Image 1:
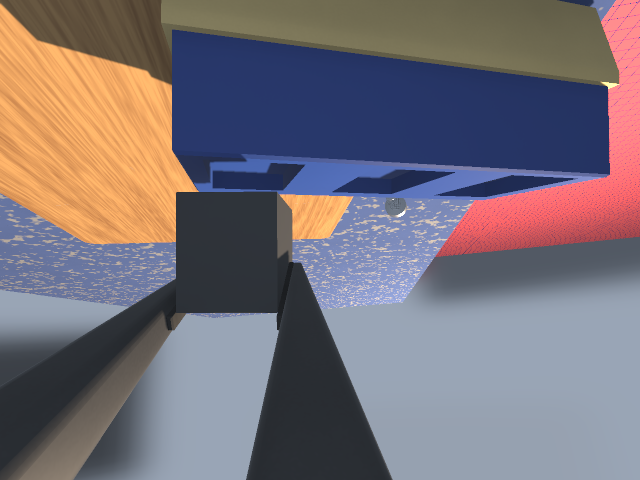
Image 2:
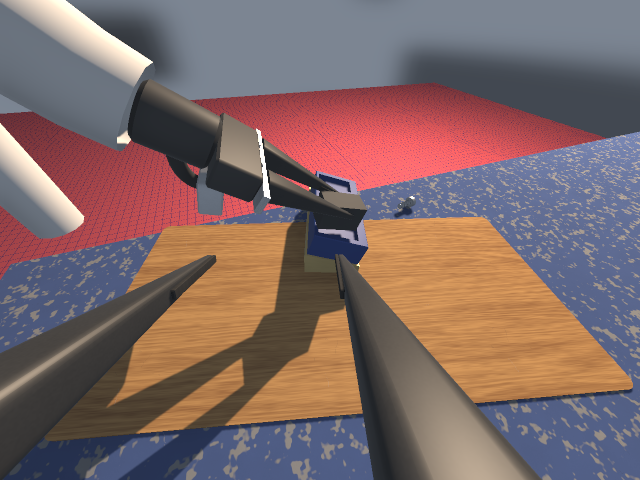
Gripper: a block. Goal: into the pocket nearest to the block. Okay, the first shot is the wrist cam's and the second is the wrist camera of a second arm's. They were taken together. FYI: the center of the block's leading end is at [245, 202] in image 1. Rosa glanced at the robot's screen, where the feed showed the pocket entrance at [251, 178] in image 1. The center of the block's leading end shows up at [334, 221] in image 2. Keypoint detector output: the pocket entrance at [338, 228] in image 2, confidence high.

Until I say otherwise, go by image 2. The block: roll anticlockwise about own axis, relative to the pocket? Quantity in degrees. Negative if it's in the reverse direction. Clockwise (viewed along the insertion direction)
14.0

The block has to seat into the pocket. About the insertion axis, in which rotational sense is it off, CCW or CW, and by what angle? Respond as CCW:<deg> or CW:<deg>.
CCW:14.0

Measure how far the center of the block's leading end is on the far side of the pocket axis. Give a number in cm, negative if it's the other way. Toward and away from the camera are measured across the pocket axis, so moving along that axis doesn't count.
-0.55

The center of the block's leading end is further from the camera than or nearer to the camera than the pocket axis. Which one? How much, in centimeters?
0.55 cm nearer

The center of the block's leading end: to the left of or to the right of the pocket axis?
left

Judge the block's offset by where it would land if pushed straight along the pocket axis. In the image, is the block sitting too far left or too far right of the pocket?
Left

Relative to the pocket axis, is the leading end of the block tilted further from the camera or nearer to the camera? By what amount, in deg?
0.0 degrees

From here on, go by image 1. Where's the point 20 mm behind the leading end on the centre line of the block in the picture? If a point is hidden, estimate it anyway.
[245, 258]

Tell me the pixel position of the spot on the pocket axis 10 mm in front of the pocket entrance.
[251, 204]

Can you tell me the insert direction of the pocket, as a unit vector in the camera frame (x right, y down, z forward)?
[-0.01, -1.00, 0.02]

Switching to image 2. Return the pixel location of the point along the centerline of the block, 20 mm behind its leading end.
[339, 209]

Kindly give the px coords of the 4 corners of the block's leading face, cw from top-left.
[312, 212], [348, 215], [355, 230], [317, 228]

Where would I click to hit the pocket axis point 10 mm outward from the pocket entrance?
[341, 222]

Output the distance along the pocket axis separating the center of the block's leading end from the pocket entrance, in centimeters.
1.07

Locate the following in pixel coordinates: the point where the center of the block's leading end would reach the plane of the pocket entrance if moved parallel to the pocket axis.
[331, 227]

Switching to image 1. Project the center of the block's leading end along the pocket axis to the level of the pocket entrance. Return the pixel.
[245, 173]
